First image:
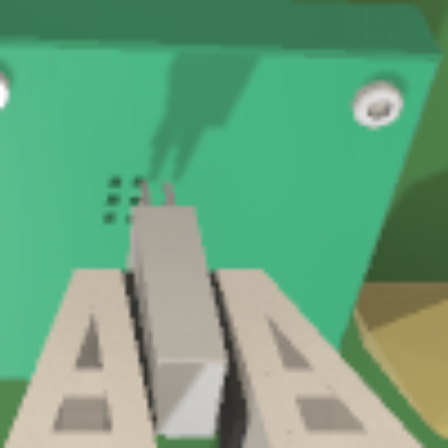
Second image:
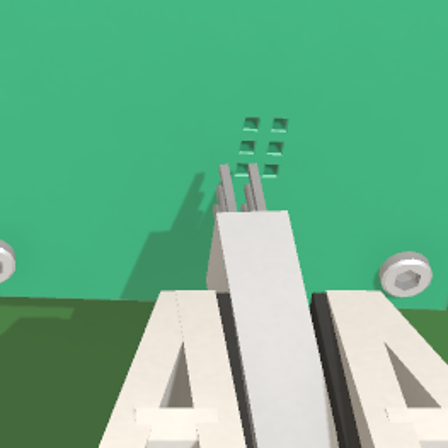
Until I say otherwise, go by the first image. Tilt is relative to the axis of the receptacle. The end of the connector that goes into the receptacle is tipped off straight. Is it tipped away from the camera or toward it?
away
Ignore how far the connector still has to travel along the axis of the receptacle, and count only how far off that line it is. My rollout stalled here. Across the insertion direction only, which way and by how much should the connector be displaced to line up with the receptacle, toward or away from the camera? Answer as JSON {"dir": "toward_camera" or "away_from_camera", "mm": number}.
{"dir": "away_from_camera", "mm": 1.3}
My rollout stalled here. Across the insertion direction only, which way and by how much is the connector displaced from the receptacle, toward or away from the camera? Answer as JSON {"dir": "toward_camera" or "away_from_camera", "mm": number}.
{"dir": "toward_camera", "mm": 1.3}
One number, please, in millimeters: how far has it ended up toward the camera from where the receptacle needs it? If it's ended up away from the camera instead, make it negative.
+1.3 mm
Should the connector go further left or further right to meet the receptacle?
left
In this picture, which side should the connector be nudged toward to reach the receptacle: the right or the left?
It should be nudged toward the left.
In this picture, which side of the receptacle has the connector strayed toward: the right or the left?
It has strayed toward the right.
